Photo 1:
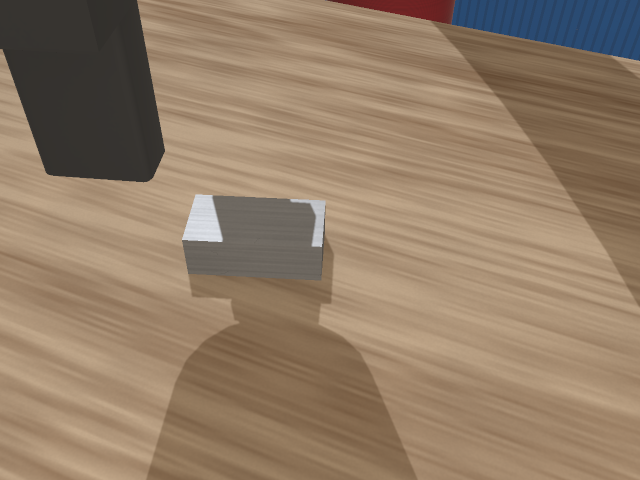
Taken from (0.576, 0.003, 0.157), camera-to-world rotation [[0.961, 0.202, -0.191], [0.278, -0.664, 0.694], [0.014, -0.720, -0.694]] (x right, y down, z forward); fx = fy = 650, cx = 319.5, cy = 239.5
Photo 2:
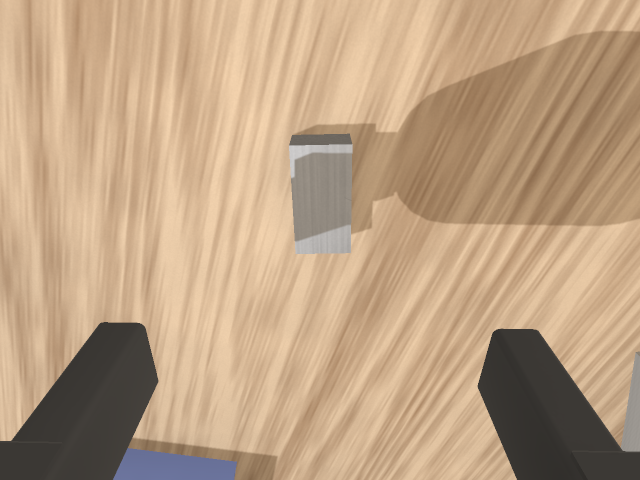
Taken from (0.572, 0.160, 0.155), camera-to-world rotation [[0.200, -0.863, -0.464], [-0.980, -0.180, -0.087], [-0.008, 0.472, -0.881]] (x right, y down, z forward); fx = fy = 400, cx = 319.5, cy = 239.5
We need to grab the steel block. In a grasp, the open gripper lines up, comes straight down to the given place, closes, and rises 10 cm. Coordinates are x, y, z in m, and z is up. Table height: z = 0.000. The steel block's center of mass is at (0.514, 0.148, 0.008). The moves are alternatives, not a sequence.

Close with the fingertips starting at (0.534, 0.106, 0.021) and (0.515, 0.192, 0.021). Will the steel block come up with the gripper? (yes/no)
no

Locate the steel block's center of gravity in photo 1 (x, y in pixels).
(257, 236)

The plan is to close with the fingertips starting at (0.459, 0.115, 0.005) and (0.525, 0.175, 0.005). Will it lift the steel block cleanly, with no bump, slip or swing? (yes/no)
no

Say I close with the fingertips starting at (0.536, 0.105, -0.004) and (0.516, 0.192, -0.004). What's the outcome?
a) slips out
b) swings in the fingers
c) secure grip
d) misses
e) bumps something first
e

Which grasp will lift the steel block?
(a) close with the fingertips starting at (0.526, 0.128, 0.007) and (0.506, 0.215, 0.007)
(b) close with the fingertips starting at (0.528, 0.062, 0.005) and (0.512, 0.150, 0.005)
(a)

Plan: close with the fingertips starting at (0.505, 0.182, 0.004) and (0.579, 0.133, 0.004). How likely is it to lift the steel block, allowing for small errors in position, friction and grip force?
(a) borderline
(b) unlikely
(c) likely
b

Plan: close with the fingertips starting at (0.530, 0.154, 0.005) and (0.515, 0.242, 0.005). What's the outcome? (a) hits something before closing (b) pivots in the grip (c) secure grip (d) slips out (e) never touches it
a

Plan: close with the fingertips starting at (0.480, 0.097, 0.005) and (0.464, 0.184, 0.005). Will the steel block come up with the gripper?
No
